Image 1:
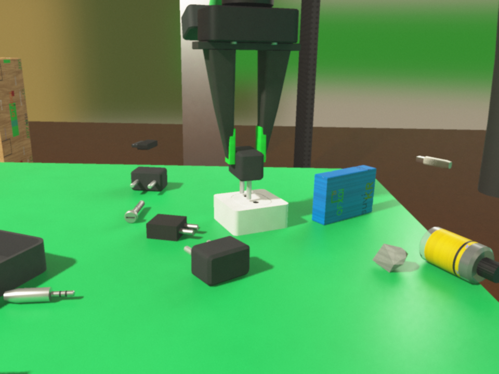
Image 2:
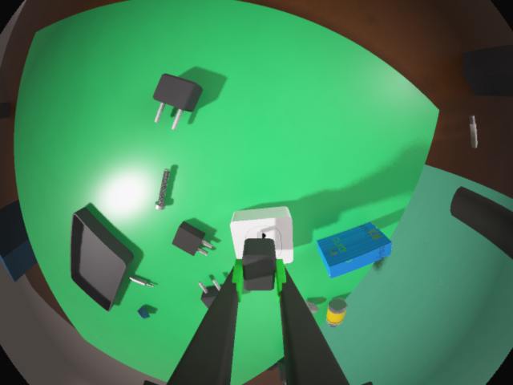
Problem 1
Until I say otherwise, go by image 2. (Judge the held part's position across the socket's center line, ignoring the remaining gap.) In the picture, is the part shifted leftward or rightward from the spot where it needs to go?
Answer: It's shifted leftward.
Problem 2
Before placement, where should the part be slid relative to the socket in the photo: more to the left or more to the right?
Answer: It should be slid more to the right.
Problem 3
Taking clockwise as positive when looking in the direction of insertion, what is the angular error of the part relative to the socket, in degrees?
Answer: 6°
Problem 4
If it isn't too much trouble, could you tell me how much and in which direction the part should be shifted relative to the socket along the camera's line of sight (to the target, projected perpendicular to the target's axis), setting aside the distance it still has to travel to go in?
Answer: 4 mm away from the camera
